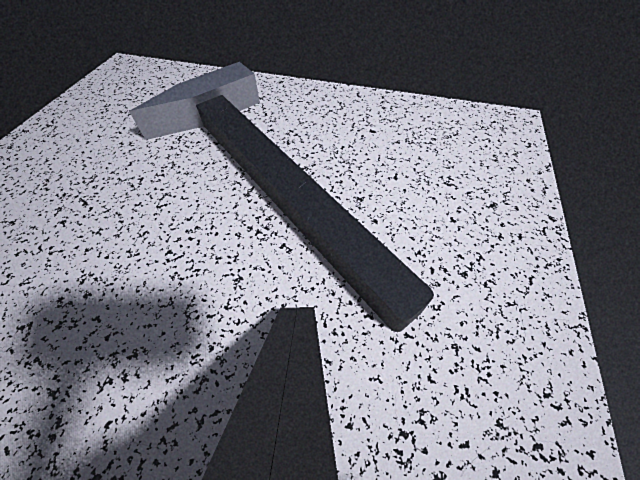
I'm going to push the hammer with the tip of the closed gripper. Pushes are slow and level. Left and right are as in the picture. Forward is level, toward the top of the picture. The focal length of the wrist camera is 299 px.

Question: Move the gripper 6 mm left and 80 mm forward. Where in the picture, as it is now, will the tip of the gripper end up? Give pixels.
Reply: (293, 182)

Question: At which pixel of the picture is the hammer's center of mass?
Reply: (216, 107)

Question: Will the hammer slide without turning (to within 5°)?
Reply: No

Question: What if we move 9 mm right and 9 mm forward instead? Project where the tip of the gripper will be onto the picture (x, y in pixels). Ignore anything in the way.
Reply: (318, 294)

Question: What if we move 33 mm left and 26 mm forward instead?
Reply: (233, 262)

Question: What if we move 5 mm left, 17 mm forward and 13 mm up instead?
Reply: (285, 265)
